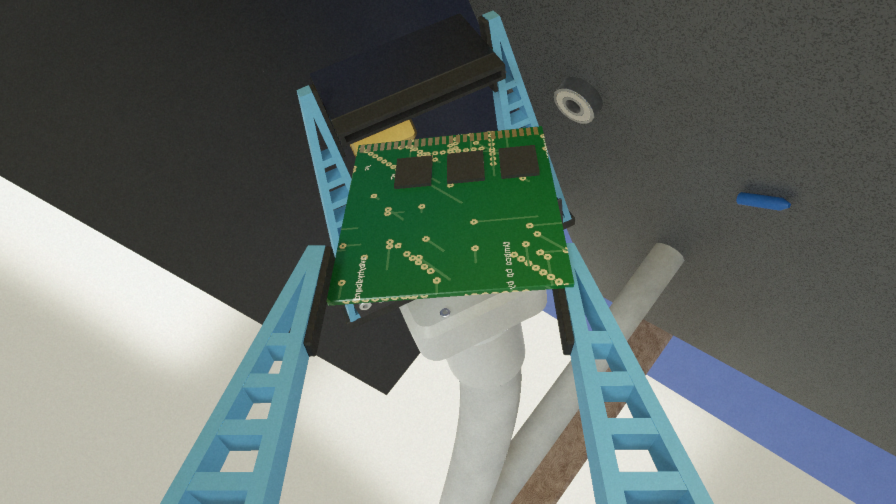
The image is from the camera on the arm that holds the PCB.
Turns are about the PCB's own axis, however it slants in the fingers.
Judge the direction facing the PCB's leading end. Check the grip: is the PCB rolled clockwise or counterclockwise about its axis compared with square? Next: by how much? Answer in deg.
clockwise, 6 degrees

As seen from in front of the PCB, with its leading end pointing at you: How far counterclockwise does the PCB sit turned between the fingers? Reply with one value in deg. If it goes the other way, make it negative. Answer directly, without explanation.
-6

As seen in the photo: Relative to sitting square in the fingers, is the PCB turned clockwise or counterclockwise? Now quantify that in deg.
counterclockwise, 6 degrees
